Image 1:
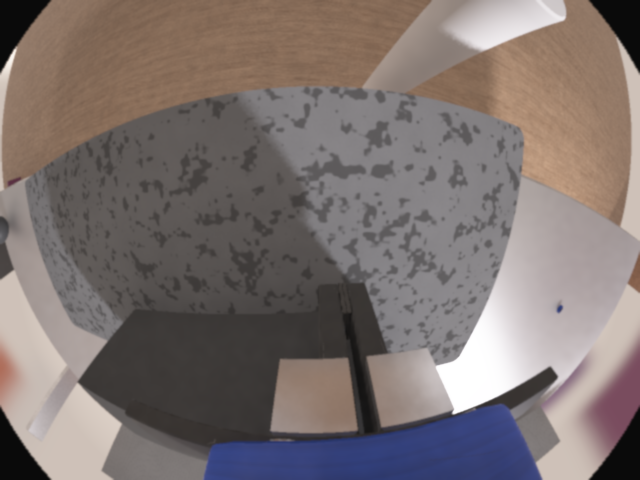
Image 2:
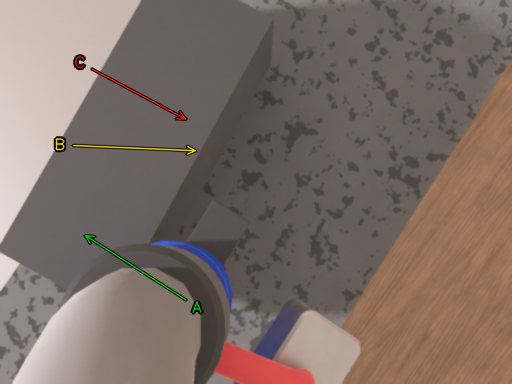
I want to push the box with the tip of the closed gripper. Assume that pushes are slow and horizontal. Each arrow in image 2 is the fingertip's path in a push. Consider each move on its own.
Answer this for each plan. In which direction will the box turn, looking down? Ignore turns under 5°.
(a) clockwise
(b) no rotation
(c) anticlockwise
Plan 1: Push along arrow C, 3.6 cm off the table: a
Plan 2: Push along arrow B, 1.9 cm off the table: b
